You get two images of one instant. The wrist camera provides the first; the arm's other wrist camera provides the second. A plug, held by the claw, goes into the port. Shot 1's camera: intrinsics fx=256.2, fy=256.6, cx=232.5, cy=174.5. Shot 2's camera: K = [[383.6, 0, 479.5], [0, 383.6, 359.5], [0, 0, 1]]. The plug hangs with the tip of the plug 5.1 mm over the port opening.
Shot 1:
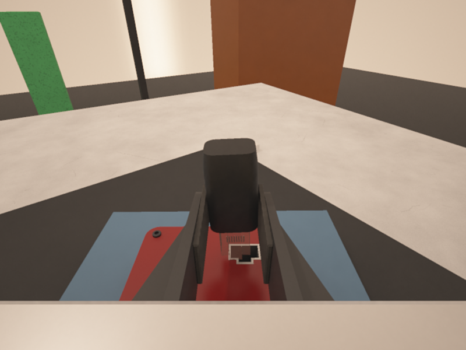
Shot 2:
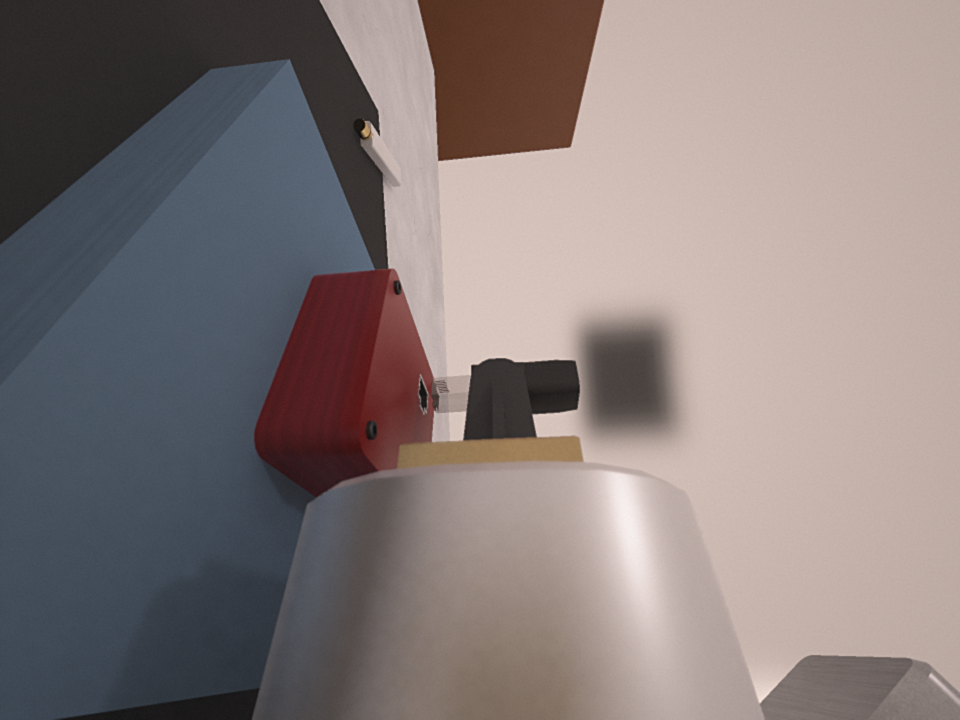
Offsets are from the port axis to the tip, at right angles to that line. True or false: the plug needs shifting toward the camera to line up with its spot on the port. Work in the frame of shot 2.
False
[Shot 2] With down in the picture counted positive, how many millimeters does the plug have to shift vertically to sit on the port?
-0.6 mm
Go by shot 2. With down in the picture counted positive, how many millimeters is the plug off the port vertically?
0.6 mm
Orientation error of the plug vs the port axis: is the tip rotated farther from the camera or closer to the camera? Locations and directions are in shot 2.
farther
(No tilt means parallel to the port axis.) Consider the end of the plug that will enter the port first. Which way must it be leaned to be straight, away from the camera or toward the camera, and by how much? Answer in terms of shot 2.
Toward the camera, 2°
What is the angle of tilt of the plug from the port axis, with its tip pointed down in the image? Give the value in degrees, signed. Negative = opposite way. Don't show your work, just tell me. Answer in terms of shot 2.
+1
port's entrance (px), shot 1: (244, 251)
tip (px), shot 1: (235, 249)
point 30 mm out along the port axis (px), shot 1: (245, 195)
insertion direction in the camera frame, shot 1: [0.01, 0.85, 0.53]
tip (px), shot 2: (435, 395)
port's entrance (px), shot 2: (423, 394)
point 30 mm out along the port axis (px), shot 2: (508, 389)
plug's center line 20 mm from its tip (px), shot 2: (493, 391)
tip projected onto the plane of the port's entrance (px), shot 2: (420, 396)
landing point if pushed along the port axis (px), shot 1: (235, 257)
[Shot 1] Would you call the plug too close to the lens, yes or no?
Yes
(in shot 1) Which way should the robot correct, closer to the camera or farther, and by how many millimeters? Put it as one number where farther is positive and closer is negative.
+3.2 mm
